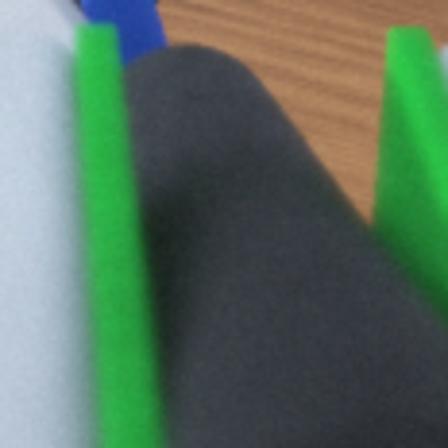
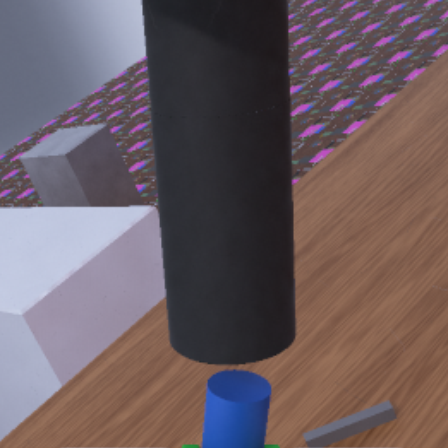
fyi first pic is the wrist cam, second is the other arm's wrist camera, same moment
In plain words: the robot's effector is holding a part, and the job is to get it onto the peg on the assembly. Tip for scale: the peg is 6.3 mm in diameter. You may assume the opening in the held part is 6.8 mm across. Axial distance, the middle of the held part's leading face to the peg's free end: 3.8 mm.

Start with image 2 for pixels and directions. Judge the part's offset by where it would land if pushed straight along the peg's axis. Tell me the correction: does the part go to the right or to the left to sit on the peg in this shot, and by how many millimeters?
To the right, 1.2 millimeters
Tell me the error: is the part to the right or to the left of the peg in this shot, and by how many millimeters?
To the left, 1.2 millimeters
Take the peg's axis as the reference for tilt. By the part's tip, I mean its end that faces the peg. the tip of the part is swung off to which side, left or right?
right
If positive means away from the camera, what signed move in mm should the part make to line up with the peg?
-2.7 mm
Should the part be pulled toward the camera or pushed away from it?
pulled
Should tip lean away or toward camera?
away
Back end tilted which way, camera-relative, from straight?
Away from the camera.
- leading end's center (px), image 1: (186, 136)
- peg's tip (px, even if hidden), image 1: (152, 151)
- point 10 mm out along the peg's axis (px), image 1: (164, 201)
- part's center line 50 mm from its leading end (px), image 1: (270, 335)
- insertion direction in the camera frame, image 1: [0.00, -0.16, 0.99]
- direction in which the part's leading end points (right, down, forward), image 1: [0.02, -0.01, 1.00]
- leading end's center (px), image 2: (232, 338)
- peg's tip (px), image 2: (239, 385)
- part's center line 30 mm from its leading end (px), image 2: (215, 23)
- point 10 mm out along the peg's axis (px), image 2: (248, 294)
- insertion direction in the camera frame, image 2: [-0.03, 0.88, 0.48]
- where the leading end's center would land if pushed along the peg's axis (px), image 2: (229, 370)
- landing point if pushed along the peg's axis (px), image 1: (181, 119)
